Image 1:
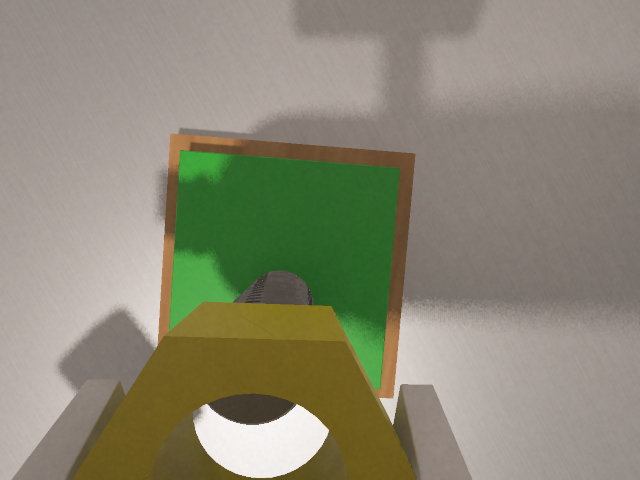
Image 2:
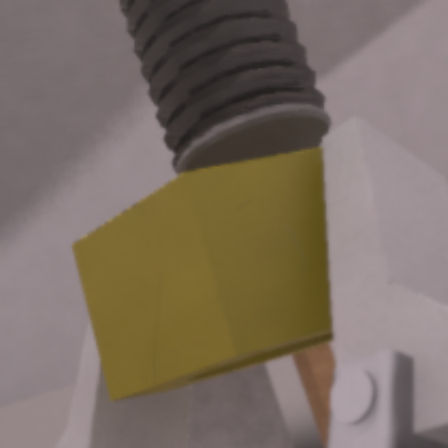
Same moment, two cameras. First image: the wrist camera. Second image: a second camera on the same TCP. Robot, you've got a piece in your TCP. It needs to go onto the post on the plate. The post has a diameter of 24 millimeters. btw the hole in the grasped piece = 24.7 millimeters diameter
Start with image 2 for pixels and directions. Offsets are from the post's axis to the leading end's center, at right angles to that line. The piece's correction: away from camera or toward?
Away from the camera.
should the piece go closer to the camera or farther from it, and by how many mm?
farther from the camera, 2 mm
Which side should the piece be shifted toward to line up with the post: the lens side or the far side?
the far side
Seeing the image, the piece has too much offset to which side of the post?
The left
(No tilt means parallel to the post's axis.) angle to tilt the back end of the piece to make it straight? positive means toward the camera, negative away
+2°
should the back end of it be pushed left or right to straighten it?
right
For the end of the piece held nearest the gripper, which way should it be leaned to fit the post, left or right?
right
